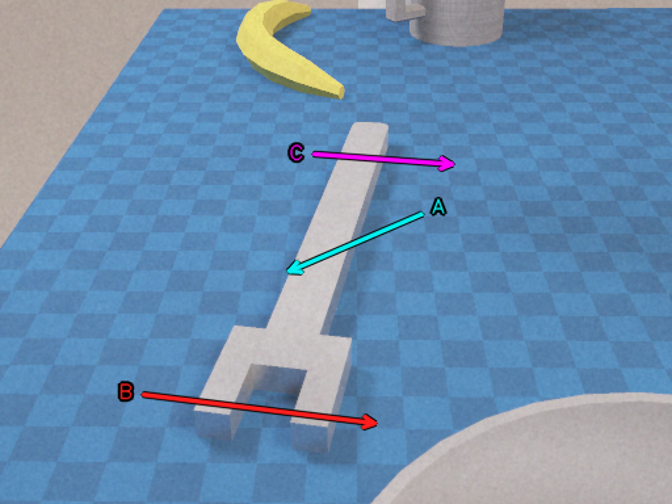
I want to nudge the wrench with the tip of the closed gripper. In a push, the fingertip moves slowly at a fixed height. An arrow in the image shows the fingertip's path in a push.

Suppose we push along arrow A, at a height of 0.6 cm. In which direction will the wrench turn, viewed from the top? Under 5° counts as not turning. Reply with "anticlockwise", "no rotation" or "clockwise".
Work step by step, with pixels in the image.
The push goes from (421, 214) to (289, 271).
In the image, it goes mostly left.
The center of mass is at (326, 254).
The push's line passes through the center of mass.
Pushing left, through the center of mass, slides it with almost no turn.
Answer: no rotation
